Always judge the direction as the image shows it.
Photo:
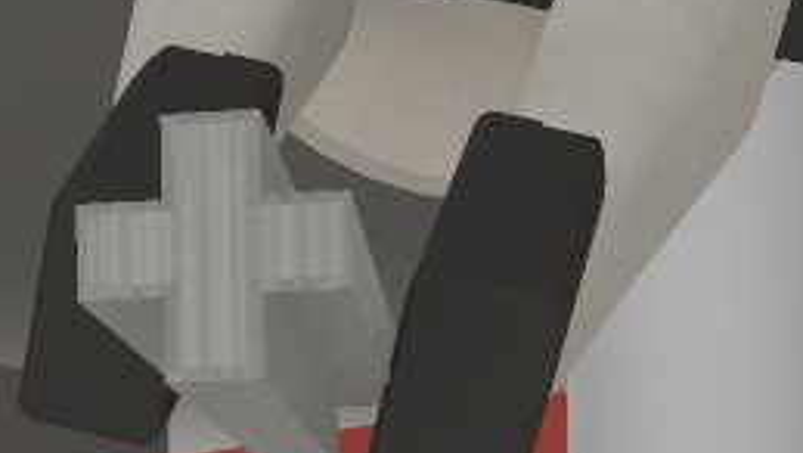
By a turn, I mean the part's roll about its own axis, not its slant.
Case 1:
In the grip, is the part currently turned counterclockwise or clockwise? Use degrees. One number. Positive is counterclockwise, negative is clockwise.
+16.3

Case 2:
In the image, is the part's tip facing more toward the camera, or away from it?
Toward

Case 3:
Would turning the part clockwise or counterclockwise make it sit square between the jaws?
Clockwise
